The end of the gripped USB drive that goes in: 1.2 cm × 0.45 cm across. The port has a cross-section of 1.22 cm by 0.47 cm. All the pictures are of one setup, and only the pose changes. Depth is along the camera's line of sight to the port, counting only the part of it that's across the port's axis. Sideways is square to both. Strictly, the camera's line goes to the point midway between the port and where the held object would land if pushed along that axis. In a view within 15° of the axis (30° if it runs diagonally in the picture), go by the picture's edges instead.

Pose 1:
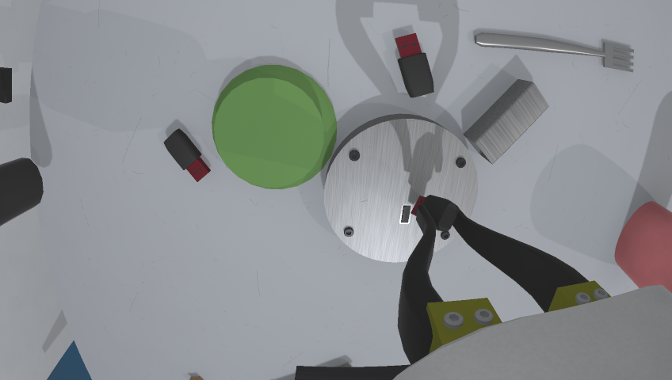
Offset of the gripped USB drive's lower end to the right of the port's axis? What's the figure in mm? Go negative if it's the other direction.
8.7

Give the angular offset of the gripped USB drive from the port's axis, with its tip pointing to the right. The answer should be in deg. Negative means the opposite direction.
-19

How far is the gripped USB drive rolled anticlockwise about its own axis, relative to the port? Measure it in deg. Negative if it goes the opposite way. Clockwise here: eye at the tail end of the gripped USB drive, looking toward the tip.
-28

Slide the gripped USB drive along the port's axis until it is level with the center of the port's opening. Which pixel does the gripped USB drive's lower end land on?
(416, 202)

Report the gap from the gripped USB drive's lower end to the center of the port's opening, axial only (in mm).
3.8 mm

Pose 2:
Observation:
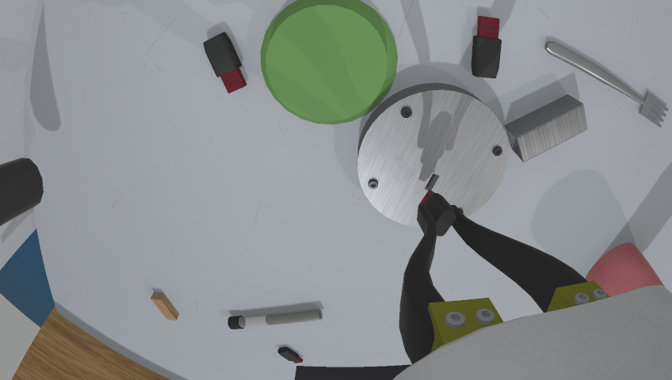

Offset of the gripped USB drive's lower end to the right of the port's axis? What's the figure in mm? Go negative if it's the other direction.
-6.3

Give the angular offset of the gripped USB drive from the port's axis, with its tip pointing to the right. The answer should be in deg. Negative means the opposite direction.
-9

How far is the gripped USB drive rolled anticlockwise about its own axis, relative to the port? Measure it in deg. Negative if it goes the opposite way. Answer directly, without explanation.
-10

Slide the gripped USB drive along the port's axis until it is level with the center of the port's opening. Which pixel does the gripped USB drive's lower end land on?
(423, 188)

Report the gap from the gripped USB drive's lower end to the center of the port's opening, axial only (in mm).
12.0 mm

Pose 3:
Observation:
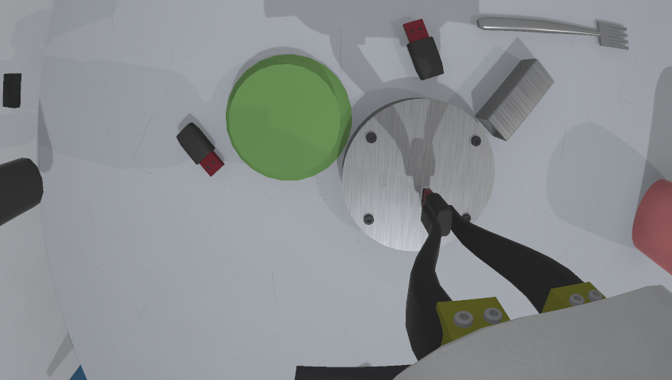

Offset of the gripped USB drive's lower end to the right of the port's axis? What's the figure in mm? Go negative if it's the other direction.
0.0

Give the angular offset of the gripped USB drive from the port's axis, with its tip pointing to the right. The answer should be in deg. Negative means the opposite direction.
0

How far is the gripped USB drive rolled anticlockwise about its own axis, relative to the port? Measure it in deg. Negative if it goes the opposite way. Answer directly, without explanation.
0

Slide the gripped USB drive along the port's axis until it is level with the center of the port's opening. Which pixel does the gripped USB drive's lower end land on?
(425, 197)

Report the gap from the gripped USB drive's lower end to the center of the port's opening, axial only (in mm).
2.4 mm

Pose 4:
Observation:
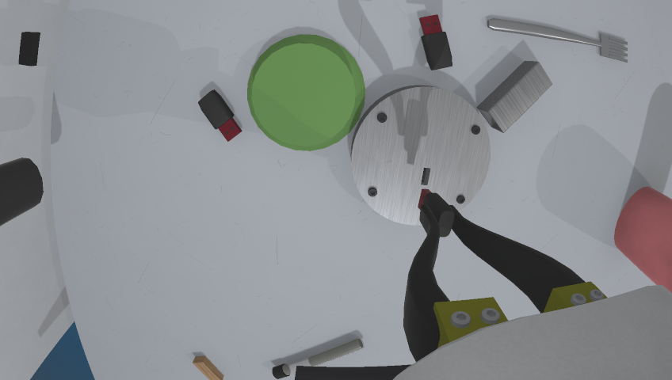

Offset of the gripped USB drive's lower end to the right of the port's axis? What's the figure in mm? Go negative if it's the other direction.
-7.2

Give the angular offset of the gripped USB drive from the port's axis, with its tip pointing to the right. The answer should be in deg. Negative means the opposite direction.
-5

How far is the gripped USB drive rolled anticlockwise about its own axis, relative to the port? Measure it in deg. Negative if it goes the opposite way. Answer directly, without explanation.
-3

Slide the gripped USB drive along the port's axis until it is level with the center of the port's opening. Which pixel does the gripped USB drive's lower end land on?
(414, 183)

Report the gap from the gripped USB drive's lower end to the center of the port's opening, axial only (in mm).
24.4 mm

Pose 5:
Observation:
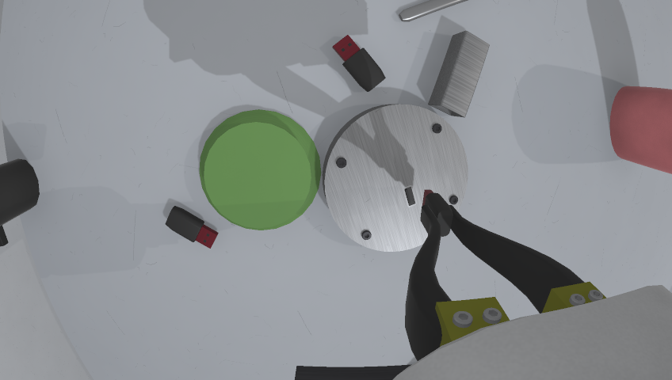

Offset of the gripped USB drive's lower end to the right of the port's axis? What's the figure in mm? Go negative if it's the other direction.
5.5

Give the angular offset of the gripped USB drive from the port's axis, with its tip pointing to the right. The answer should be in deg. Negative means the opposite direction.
8

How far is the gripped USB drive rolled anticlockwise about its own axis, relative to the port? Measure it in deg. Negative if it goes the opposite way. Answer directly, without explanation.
-22

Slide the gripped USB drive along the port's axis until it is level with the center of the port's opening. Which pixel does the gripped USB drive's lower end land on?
(418, 192)

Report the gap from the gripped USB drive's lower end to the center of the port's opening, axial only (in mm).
13.7 mm

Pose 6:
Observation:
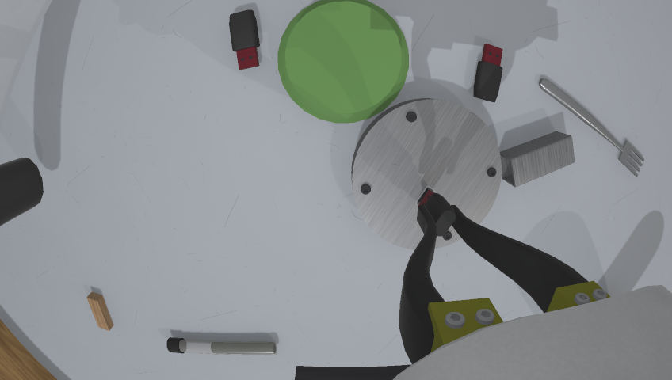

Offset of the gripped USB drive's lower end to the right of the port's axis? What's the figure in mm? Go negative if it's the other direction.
0.0

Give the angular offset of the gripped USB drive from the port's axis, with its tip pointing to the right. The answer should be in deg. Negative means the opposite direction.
0

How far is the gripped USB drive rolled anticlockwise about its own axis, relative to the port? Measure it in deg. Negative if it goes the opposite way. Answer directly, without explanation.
0

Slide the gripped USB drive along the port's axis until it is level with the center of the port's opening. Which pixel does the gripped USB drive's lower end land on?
(425, 196)

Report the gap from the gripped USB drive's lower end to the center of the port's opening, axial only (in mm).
3.8 mm

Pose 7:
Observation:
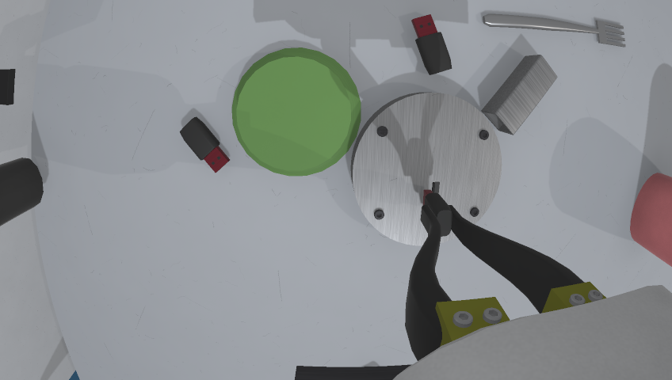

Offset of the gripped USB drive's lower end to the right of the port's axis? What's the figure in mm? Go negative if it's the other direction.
-6.1

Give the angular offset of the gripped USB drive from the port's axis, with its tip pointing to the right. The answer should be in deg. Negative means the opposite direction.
2

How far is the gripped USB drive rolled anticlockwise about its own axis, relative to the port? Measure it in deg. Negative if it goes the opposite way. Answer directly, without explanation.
2

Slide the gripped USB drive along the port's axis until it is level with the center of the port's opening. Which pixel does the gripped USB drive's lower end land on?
(425, 197)

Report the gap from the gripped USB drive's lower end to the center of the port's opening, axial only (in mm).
2.7 mm

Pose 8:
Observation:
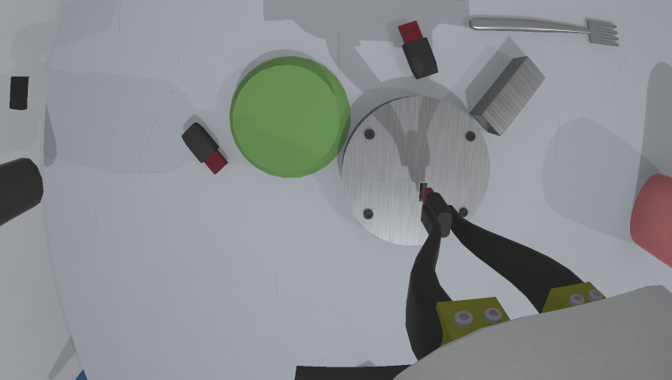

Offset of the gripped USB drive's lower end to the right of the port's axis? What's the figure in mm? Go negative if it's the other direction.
0.0

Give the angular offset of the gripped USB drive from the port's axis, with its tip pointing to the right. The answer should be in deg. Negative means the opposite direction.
0

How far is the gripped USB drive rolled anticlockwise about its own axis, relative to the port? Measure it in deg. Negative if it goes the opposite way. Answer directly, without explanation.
-1

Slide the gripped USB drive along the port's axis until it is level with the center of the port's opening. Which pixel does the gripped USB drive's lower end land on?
(423, 192)

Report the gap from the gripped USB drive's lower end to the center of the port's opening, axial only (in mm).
9.2 mm
